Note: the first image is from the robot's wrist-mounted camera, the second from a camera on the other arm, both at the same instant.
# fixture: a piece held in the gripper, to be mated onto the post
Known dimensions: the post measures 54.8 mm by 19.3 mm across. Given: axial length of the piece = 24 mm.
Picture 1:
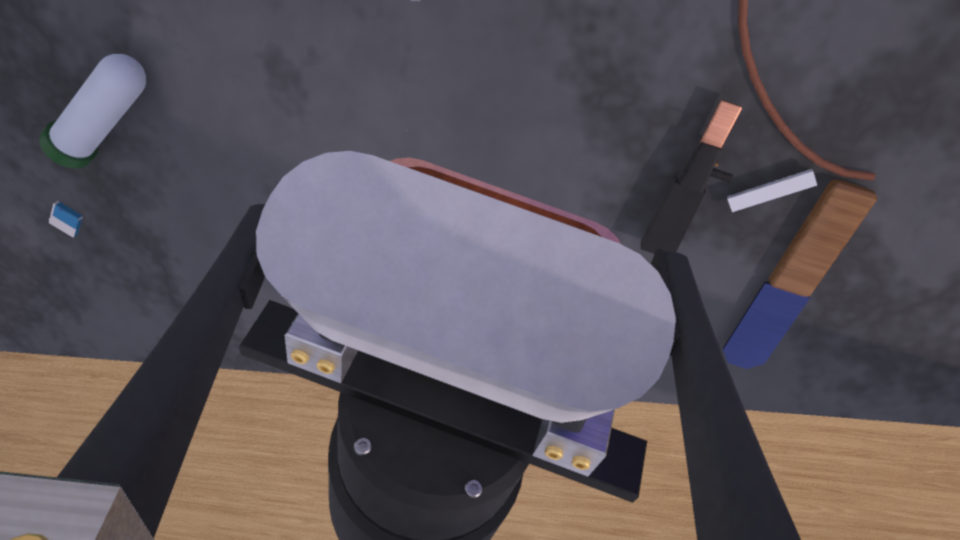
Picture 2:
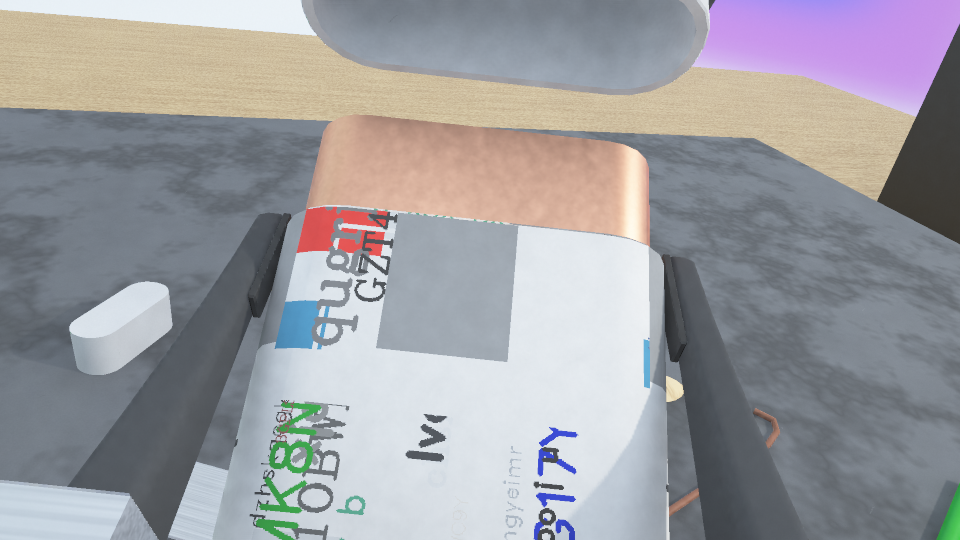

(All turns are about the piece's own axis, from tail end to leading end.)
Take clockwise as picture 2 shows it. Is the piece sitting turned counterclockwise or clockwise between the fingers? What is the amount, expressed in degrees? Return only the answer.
14° counterclockwise
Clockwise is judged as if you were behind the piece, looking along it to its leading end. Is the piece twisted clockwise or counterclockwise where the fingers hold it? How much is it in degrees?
14° clockwise
